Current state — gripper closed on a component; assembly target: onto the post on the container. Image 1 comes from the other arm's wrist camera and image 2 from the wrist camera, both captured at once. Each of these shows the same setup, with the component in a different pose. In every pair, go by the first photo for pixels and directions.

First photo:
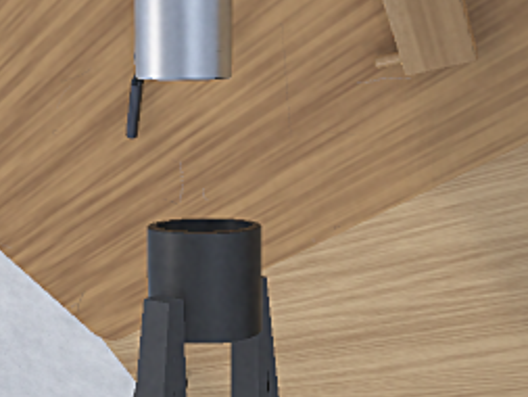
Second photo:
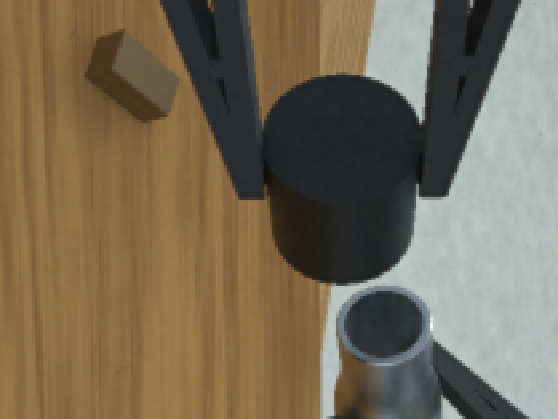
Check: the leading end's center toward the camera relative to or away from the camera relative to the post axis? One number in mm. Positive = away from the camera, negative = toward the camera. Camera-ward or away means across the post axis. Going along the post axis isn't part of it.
4.5
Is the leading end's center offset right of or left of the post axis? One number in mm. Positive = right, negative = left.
4.2
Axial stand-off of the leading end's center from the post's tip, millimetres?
30.4 mm

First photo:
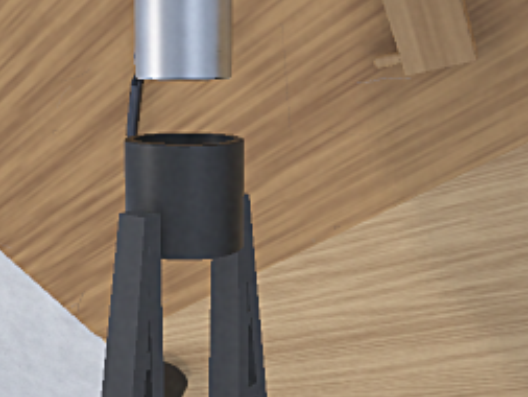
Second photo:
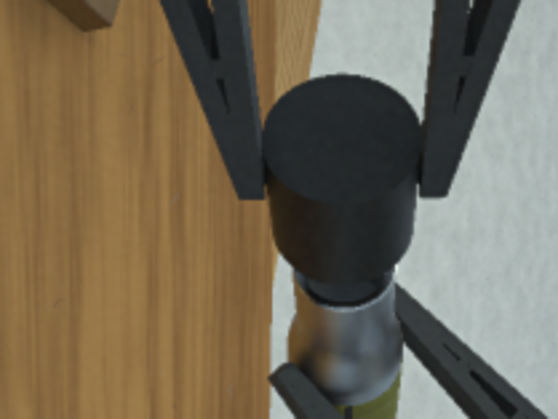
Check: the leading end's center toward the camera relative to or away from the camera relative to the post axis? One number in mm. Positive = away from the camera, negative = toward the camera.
0.1
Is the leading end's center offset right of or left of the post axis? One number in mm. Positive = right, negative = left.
0.1
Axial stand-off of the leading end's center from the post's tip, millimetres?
11.8 mm

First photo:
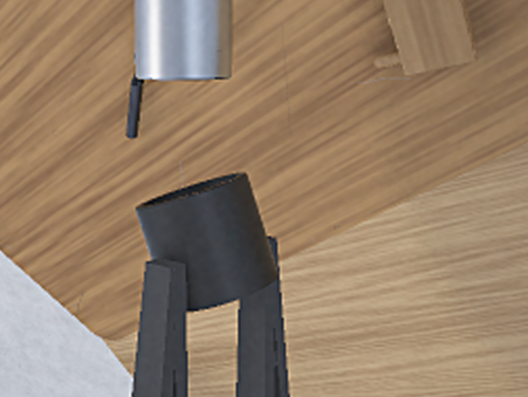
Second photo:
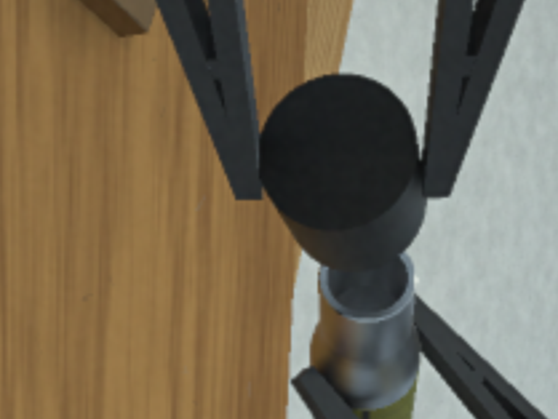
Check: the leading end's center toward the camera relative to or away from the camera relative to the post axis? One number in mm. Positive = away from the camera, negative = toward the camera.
1.8
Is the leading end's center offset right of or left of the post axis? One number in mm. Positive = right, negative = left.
1.4
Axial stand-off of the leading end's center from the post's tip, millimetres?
22.5 mm

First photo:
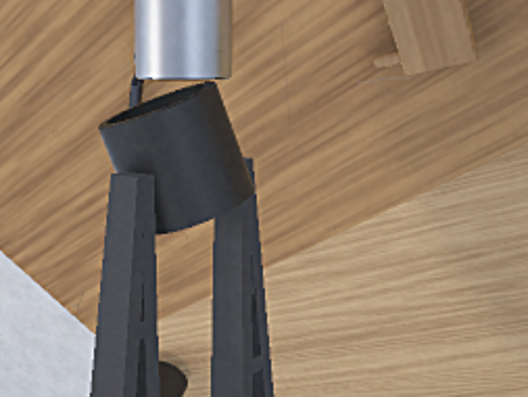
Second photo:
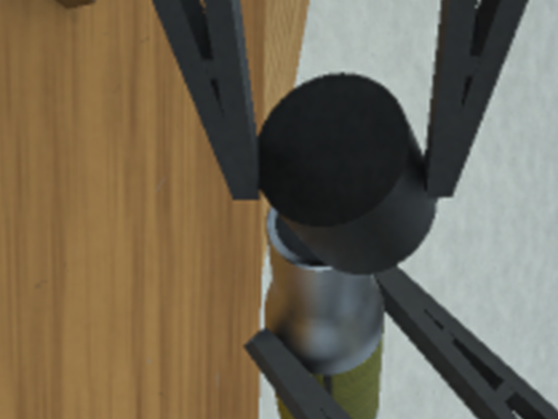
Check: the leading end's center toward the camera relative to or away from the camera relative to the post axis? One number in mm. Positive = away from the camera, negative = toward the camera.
-6.3
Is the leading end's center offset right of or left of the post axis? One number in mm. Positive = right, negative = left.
-5.3
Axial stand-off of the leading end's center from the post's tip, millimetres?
4.5 mm

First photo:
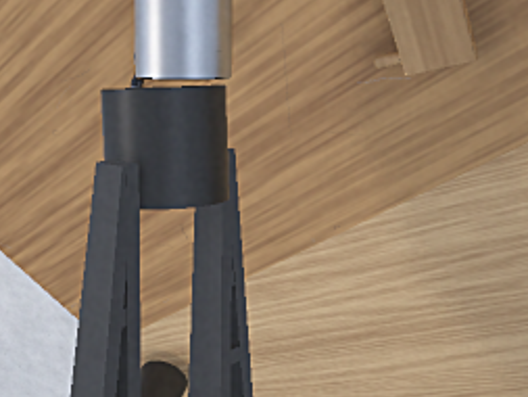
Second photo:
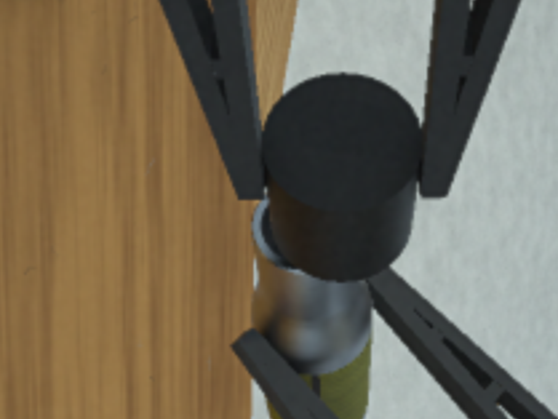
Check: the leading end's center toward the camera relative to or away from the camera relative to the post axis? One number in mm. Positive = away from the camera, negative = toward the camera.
-4.6
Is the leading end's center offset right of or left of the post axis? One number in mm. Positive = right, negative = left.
-3.9
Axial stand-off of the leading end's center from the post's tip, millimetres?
1.4 mm
